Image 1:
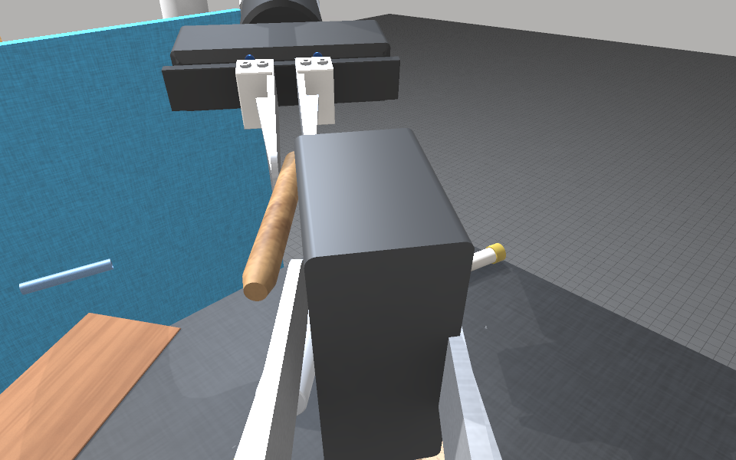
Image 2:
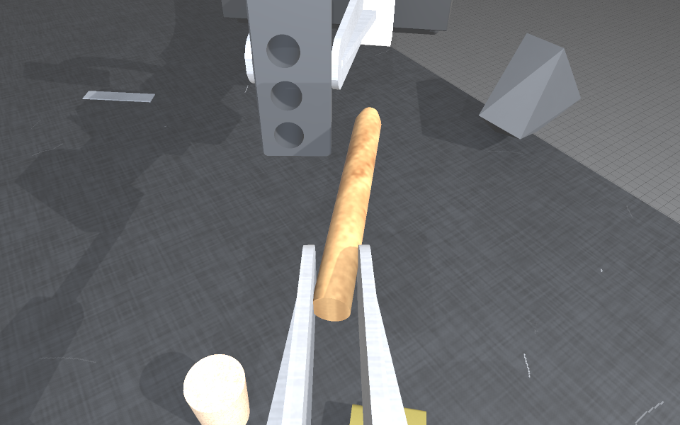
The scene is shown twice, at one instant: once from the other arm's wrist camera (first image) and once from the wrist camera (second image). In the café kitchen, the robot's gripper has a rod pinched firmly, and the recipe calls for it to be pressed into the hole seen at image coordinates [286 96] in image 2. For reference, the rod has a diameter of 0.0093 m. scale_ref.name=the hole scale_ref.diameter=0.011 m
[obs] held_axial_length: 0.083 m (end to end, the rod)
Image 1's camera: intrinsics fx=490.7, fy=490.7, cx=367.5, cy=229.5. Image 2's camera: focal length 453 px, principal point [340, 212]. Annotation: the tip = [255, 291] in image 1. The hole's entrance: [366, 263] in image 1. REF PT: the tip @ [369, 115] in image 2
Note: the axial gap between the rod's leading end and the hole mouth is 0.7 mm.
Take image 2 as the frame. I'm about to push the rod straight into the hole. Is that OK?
No. Tilt the rod's back end 9 degrees right and 5 degrees toward the camera, pivoting on its tip. Shift the rod 29.5 mm left and 5.8 mm toward the camera. Then push it straight in.
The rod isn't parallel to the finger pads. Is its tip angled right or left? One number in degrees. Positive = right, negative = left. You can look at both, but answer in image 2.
9
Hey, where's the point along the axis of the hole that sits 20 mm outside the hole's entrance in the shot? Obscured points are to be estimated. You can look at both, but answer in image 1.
[355, 218]
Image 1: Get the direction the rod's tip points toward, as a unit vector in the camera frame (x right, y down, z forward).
[0.00, 0.53, -0.85]
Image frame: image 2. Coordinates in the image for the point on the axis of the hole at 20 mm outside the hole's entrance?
[281, 123]
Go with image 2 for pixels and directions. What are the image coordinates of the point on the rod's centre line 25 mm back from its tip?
[361, 157]
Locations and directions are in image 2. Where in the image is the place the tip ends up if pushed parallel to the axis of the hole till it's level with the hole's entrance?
[369, 114]
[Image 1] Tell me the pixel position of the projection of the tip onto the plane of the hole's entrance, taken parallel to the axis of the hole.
[255, 293]
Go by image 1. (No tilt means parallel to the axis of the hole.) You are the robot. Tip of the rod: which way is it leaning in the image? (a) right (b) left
b
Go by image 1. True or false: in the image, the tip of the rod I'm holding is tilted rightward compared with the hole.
False
